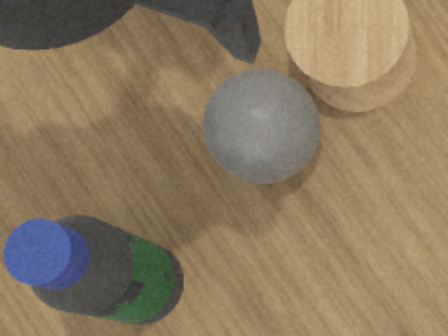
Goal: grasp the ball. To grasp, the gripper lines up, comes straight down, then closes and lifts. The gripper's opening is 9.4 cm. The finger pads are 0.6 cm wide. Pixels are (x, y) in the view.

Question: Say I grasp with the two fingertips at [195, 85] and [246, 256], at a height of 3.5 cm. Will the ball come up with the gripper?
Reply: No.
